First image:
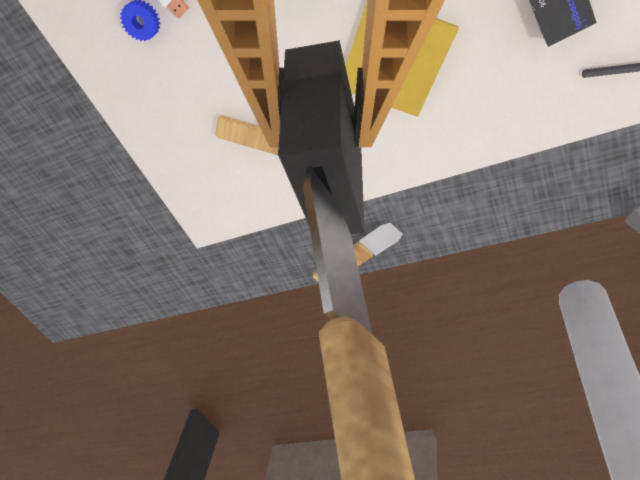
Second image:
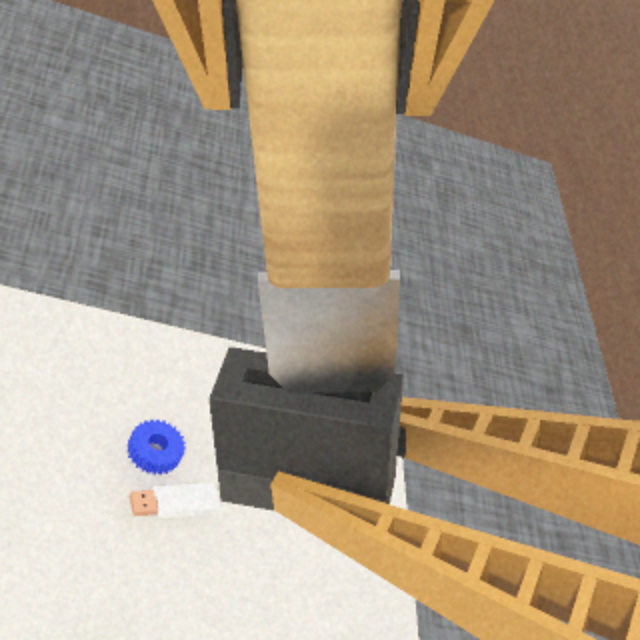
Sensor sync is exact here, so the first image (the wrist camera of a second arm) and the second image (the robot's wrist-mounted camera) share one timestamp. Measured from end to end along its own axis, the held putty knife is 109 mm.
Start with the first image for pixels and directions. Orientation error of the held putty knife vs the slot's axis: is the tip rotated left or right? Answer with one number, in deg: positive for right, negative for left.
-9
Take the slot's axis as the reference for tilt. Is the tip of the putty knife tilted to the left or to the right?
The tip is tilted to the left.
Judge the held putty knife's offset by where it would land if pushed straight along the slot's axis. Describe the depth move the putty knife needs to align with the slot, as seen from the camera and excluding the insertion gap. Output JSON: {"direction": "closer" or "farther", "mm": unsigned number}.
{"direction": "farther", "mm": 6}
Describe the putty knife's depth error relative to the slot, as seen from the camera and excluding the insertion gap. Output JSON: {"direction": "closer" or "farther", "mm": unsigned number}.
{"direction": "closer", "mm": 6}
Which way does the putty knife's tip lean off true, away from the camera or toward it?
Away
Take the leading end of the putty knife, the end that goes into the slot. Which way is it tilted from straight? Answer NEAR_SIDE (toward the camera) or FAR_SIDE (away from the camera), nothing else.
FAR_SIDE
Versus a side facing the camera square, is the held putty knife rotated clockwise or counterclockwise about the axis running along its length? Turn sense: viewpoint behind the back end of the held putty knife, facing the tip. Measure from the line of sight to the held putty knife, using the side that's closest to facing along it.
Counterclockwise
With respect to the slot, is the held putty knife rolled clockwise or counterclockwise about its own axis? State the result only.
Counterclockwise
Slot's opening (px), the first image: x=325, y=199
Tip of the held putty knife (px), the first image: x=323, y=187
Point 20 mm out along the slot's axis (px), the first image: x=325, y=268
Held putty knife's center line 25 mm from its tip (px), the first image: x=340, y=275
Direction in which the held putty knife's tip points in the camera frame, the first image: [-0.15, -0.83, 0.54]
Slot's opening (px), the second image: x=307, y=385
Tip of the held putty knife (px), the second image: x=333, y=390
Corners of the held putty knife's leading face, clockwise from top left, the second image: x=288, y=388, x=377, y=388, x=377, y=392, x=288, y=392
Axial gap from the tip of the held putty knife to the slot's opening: 0 mm
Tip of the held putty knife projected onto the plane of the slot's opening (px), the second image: x=333, y=391
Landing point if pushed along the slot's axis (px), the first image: x=323, y=186
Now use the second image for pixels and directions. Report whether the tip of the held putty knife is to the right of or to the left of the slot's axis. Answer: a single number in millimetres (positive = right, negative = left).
5
